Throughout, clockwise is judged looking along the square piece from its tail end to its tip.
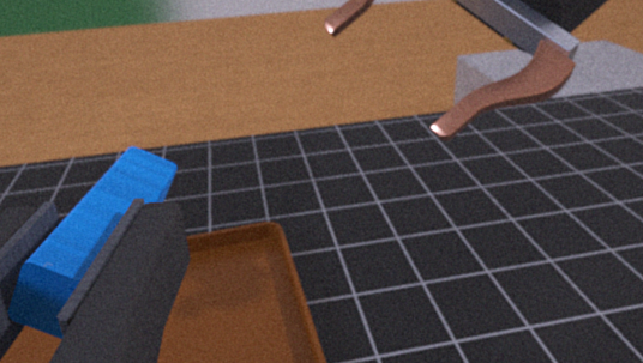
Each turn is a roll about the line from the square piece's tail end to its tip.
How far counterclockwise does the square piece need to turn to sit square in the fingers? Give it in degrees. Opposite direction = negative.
28.2

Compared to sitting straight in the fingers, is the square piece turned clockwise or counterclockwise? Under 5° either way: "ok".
clockwise
